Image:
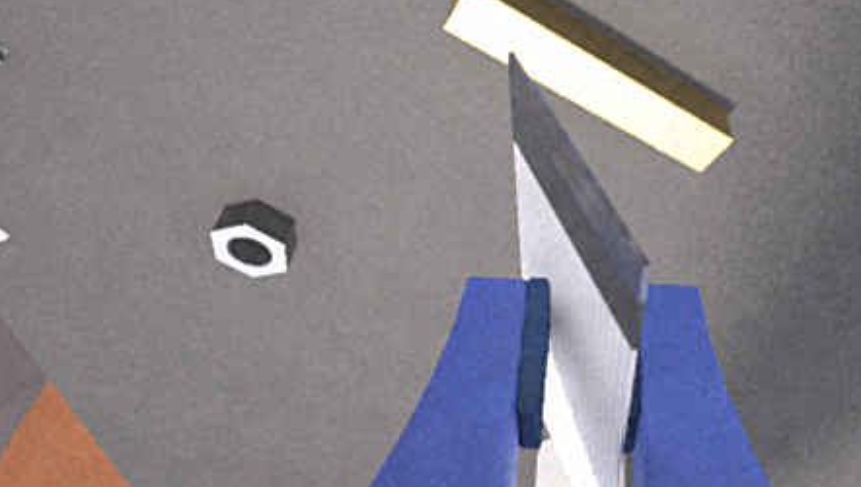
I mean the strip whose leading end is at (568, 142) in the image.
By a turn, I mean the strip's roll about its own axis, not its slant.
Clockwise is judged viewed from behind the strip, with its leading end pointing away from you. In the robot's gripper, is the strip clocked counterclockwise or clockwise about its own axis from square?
Clockwise
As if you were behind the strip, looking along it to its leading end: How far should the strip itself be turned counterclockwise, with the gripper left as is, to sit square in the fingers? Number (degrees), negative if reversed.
25
